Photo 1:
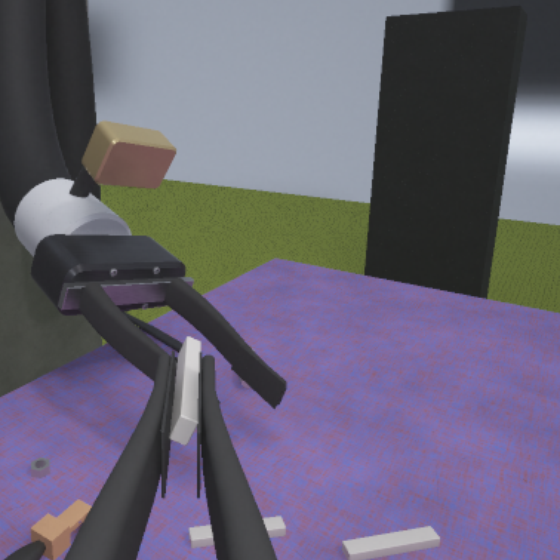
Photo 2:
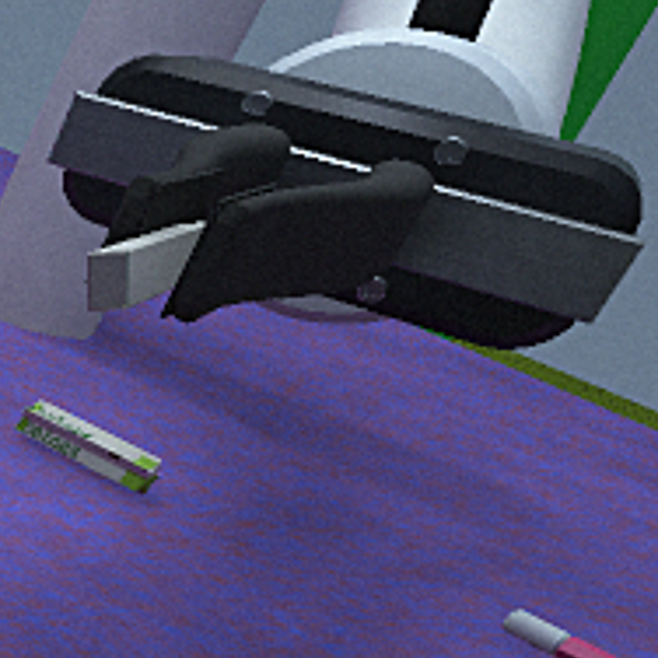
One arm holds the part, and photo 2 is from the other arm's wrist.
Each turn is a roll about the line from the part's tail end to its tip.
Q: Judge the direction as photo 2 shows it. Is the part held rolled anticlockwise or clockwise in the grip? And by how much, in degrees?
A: 24° anticlockwise
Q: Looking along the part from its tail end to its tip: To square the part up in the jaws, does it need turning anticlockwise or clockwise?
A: anticlockwise
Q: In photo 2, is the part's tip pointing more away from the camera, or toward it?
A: toward
